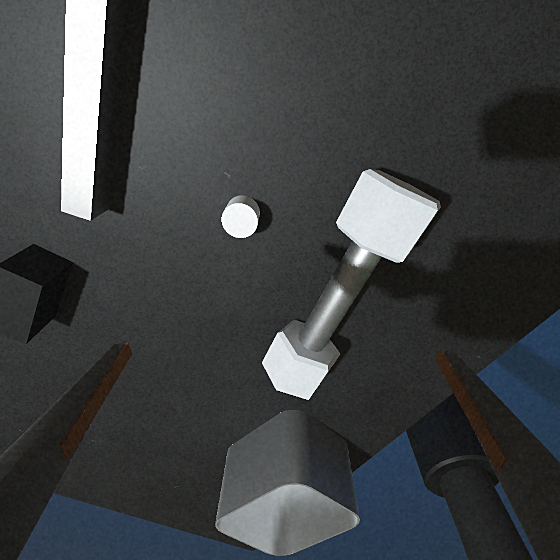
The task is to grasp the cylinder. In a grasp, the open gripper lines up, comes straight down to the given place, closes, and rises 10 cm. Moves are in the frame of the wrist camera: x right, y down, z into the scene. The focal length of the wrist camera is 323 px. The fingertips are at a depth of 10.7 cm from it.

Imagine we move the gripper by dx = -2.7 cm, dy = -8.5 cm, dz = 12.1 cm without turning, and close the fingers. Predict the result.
The fingers miss it, and close on air.

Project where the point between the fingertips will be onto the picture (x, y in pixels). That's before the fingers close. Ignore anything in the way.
(243, 192)

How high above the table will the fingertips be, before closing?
1.4 cm
